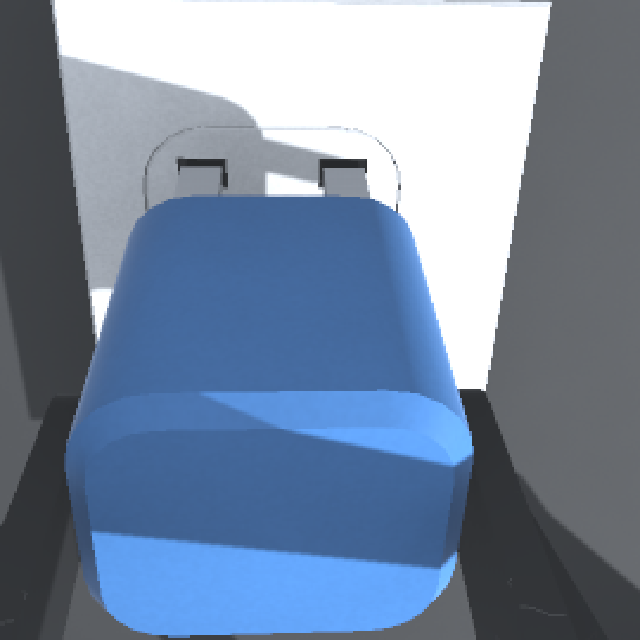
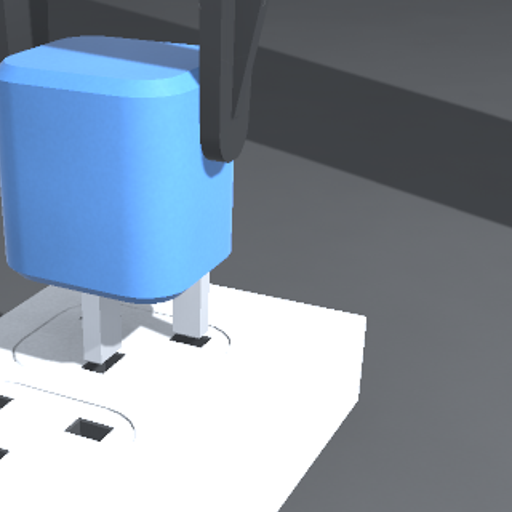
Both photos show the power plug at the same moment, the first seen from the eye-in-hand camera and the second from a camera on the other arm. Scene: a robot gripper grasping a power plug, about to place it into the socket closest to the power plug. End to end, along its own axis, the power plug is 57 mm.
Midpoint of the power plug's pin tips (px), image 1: x=272, y=229
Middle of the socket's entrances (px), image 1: x=272, y=225
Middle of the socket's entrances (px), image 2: x=122, y=346
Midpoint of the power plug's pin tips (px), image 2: x=122, y=340
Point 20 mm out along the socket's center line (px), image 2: x=120, y=256
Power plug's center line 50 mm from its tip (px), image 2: x=116, y=96
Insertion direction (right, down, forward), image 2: [0.01, 0.88, 0.48]
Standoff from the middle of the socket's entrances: 0.13 cm
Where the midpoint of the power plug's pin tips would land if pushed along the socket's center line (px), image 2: x=122, y=346
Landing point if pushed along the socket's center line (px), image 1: x=272, y=225
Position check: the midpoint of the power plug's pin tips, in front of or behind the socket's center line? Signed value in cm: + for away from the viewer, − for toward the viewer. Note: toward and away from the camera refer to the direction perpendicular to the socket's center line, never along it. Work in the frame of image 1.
0.00
